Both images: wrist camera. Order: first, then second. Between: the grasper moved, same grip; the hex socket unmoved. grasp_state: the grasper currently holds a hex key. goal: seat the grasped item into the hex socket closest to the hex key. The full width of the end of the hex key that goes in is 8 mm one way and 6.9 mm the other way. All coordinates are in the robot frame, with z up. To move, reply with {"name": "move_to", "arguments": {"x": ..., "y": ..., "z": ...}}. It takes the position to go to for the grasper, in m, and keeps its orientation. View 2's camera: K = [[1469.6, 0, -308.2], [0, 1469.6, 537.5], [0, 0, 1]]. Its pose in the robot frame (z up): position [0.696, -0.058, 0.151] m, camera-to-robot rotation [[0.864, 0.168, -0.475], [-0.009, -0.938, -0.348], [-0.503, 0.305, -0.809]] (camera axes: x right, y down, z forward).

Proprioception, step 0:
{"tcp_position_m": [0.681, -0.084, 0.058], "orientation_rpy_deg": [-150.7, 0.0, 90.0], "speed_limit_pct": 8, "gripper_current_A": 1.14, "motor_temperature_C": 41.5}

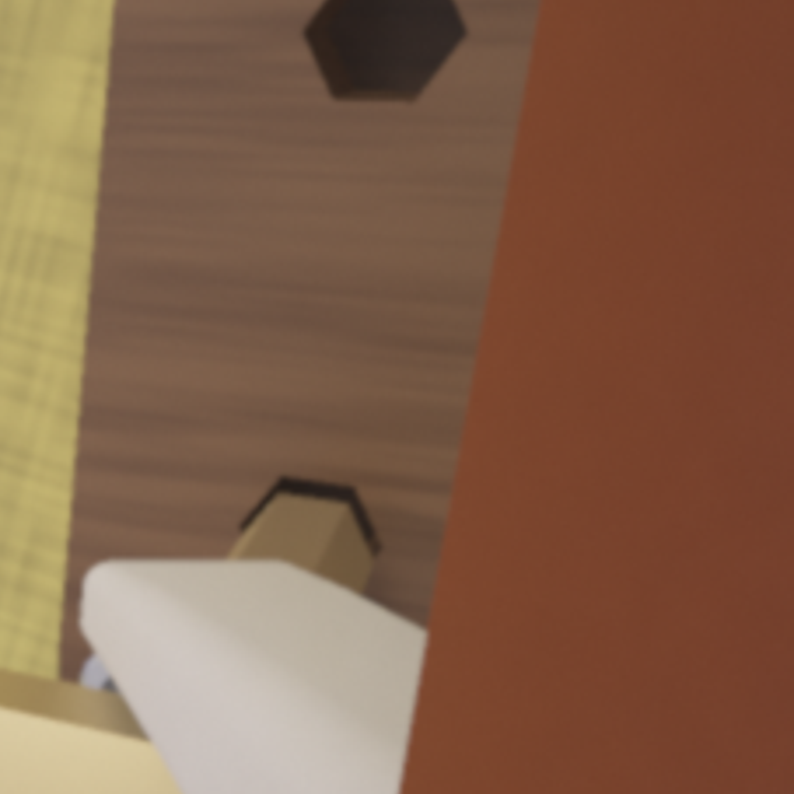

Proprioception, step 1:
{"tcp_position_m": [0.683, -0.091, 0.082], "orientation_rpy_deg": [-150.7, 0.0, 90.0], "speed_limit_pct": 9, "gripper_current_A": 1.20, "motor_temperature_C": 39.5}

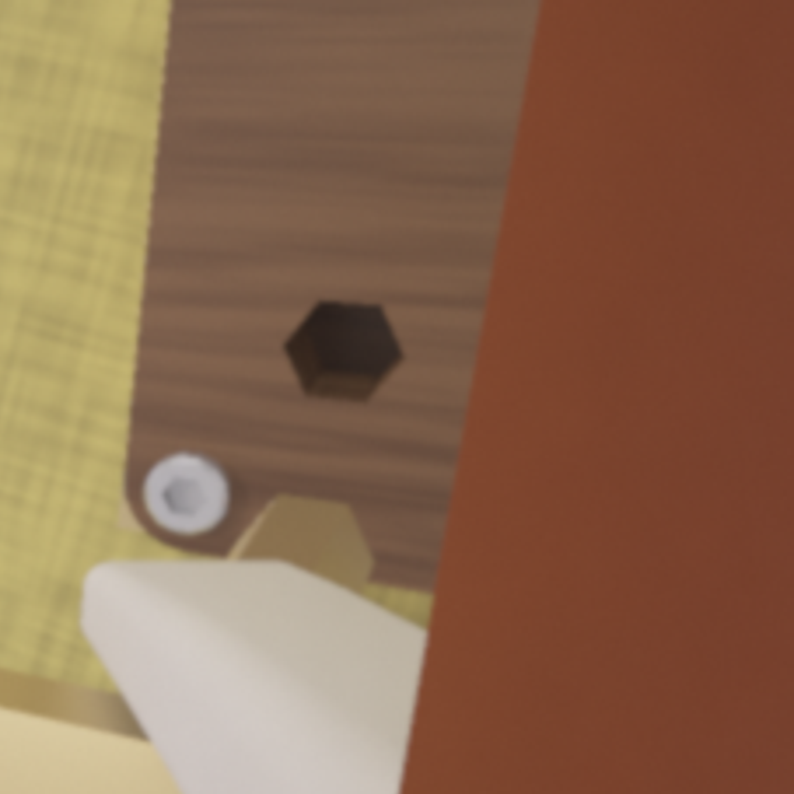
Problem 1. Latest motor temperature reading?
39.5 C
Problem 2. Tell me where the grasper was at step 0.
[0.681, -0.084, 0.058]
